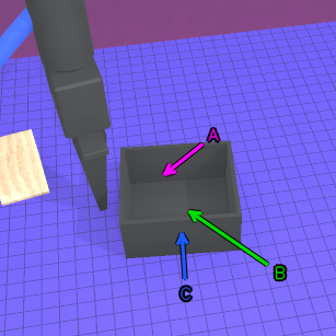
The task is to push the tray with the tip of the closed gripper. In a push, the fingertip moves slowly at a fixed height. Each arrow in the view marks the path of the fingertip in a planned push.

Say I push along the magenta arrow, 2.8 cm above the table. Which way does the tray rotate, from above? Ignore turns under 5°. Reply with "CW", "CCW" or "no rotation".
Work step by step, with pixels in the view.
The push goes from (201, 144) to (165, 173).
In the view, it goes mostly left.
The center of mass is at (179, 202). Projected to the push's height, it's at (179, 196).
The push's line passes above the center of mass.
Pushing left, above the center of mass, turns it counterclockwise.
Answer: CCW
